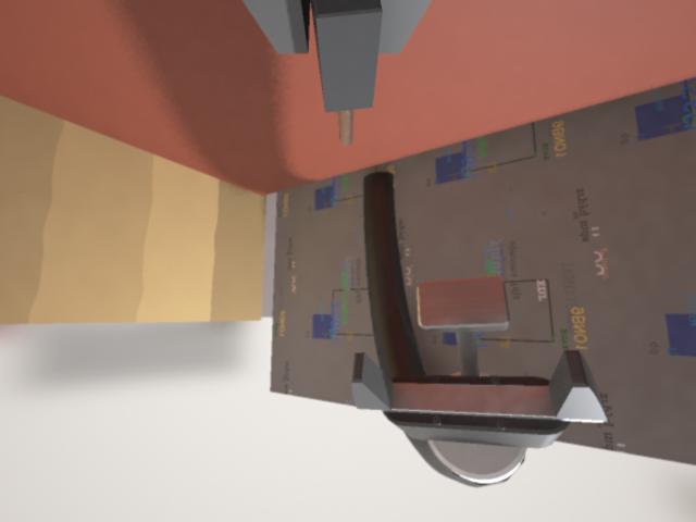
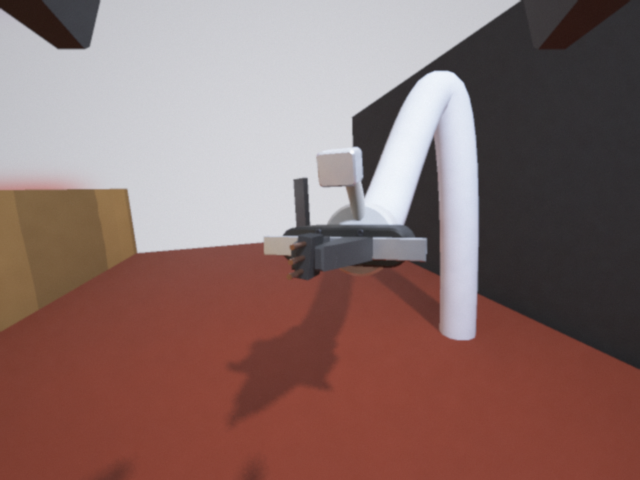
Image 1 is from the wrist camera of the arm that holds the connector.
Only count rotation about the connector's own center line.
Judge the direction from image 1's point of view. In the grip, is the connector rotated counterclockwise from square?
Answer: yes
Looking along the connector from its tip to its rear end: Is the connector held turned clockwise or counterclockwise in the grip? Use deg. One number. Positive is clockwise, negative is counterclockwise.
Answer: 7
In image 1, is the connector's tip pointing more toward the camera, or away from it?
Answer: away
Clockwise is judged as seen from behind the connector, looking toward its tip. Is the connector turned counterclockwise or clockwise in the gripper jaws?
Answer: counterclockwise
